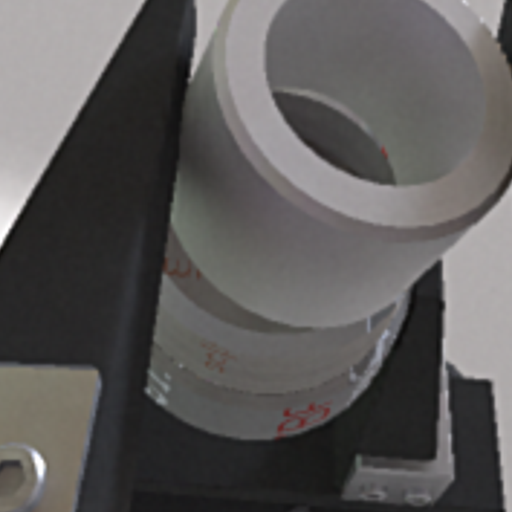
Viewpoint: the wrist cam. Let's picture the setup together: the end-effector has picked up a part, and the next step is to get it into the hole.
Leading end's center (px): (302, 178)
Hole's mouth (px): (276, 200)
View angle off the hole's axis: 30°
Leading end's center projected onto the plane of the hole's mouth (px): (285, 235)
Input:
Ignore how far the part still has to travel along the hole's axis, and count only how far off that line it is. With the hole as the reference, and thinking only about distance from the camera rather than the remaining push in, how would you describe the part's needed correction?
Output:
Further from the camera
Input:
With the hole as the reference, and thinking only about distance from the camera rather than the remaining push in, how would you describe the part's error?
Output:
Closer to the camera than the target
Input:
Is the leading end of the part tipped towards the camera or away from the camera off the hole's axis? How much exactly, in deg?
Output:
2° away
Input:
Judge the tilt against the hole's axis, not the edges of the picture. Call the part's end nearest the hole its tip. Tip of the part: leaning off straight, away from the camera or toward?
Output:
Away
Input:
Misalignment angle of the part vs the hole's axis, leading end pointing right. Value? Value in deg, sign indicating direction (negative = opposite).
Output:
-10
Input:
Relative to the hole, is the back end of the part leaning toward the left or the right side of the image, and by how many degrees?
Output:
Toward the right side, 10 degrees
